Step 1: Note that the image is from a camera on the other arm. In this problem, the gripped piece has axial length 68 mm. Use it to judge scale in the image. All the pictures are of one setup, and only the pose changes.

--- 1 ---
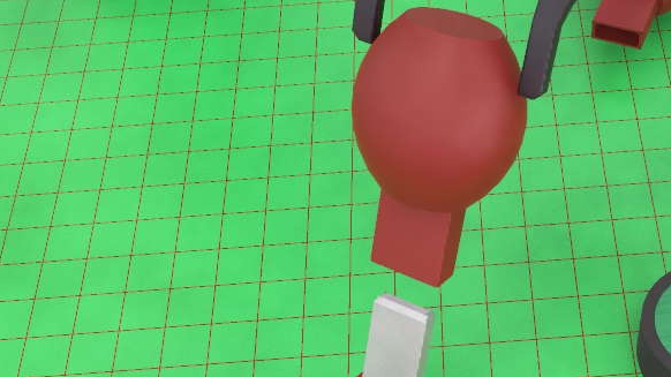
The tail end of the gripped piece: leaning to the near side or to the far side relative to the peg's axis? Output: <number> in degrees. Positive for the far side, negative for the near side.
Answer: 0.0

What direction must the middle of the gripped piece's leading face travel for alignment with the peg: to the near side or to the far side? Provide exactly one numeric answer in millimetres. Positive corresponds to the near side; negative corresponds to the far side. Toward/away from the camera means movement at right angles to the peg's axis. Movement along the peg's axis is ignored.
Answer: 0.0

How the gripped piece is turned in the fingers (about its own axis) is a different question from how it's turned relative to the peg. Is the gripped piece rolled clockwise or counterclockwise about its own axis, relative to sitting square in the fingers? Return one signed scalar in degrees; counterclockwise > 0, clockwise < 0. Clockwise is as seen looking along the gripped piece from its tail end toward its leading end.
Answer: 0.0

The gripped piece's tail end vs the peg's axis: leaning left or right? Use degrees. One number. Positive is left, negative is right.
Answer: 0.0

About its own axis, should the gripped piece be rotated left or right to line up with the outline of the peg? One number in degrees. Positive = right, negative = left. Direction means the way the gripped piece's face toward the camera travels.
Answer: 0.0

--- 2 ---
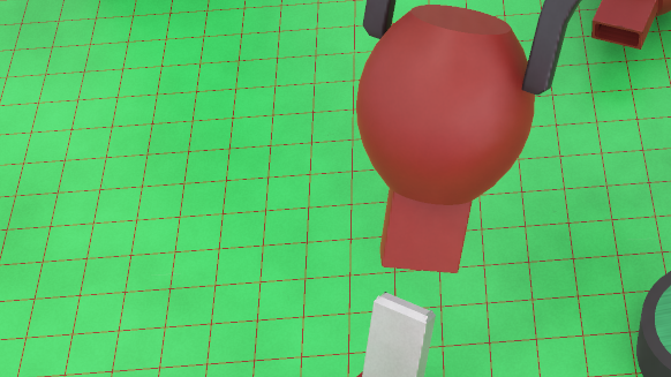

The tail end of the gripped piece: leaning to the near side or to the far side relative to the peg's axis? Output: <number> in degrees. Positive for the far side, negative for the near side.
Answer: 0.0

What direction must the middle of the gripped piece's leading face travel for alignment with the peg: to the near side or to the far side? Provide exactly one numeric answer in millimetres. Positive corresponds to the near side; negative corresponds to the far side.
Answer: 3.7

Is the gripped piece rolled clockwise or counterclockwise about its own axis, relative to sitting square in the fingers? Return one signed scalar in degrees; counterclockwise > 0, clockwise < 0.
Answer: 31.9

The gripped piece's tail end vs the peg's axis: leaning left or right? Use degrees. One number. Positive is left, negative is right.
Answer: 0.0

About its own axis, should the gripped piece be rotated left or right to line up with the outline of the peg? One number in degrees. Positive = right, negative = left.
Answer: -33.9

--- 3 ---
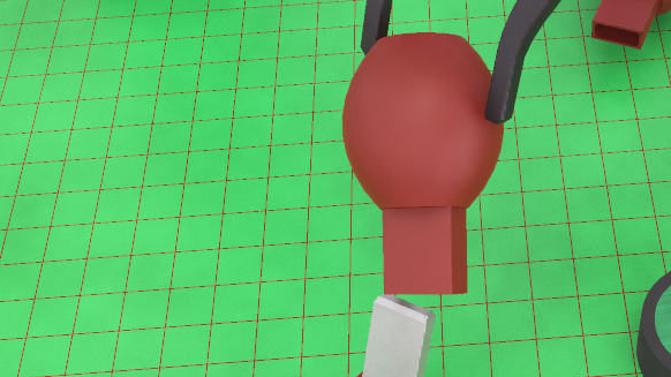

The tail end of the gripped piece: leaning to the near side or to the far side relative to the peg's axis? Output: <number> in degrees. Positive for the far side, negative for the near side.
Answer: 28.9

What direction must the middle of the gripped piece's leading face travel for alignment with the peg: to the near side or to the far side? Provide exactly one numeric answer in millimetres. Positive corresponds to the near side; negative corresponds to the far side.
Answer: -3.7

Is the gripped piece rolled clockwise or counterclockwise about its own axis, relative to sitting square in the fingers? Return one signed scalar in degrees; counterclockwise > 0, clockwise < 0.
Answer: 11.3

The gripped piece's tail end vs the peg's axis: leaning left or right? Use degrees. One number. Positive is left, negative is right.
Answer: 11.1

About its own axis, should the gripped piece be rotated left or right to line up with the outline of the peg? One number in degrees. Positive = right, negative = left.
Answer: 2.5

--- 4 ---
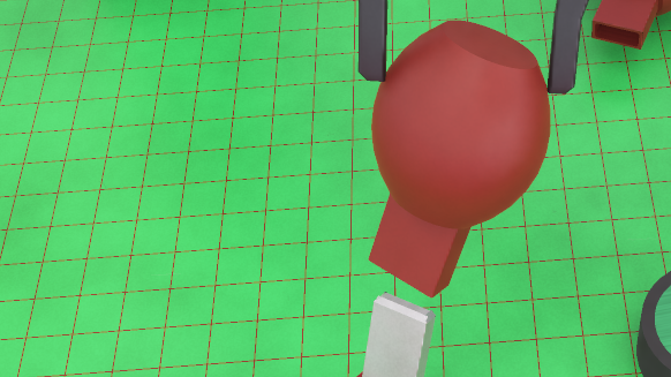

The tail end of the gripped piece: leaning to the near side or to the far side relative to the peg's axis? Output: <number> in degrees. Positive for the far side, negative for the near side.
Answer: -3.6

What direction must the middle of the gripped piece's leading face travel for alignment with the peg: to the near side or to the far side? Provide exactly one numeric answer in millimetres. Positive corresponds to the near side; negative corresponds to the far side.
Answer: -1.7

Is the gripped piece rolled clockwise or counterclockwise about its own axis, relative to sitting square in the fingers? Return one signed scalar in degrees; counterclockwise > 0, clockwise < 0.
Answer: -27.3

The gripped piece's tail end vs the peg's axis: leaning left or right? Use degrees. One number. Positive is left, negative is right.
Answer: -8.2

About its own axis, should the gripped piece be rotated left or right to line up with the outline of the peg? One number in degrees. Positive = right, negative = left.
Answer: 1.6

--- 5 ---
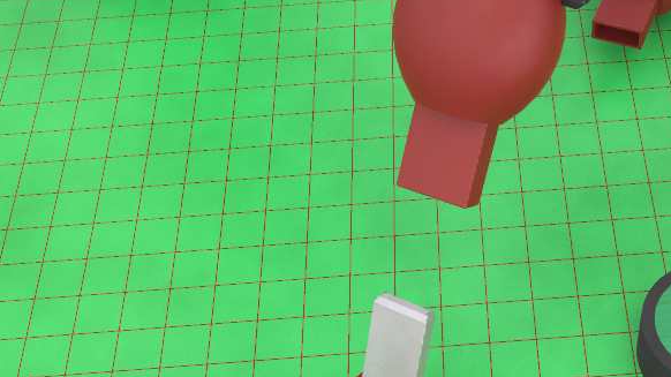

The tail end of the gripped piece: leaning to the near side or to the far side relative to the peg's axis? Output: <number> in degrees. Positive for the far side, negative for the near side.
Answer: 12.9

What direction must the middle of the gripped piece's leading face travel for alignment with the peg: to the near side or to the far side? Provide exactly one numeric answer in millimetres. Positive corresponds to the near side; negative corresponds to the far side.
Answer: 6.8

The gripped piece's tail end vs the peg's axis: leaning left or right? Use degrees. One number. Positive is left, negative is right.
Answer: -3.5

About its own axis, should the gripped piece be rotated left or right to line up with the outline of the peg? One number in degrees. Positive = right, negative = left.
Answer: -1.2

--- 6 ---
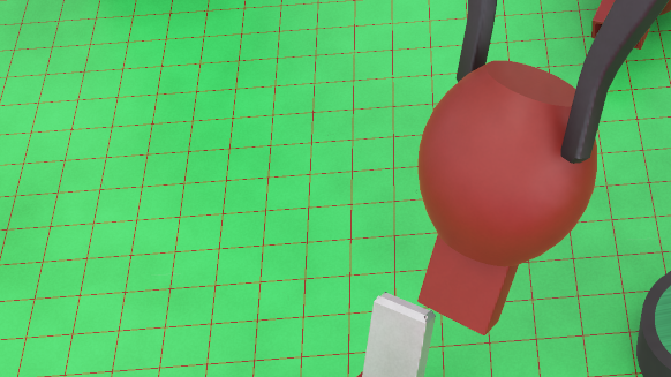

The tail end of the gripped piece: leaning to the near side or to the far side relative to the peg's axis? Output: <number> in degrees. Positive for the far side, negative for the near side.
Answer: -2.2

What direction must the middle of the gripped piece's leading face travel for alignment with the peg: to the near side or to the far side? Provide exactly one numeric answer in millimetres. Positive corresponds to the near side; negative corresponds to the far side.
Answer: -6.1

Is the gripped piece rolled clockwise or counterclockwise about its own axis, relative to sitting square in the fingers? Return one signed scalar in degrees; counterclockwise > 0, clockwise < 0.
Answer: 31.9

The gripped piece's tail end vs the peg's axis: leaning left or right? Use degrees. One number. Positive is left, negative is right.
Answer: -5.7

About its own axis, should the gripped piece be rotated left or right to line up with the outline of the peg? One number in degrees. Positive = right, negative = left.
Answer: -1.5

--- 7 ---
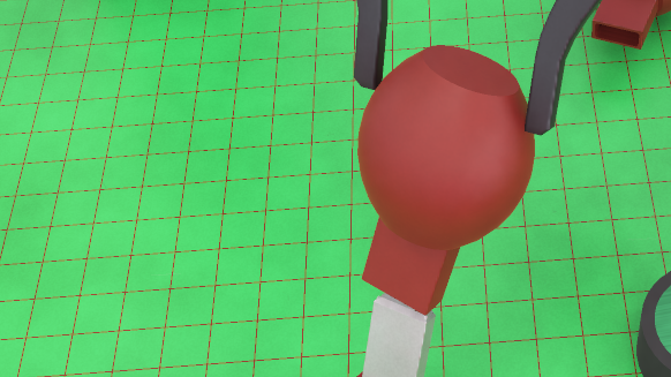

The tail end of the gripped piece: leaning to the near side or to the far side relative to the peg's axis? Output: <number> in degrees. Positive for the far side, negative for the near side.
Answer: -6.5

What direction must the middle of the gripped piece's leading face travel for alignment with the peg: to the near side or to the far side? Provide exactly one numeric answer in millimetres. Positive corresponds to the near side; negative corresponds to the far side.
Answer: -0.5

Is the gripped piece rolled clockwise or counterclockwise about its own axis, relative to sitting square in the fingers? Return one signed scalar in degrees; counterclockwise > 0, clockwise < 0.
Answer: -0.6

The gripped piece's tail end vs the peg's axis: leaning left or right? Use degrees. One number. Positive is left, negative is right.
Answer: -6.2

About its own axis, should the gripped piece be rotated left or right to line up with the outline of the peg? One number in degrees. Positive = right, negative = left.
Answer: 0.0
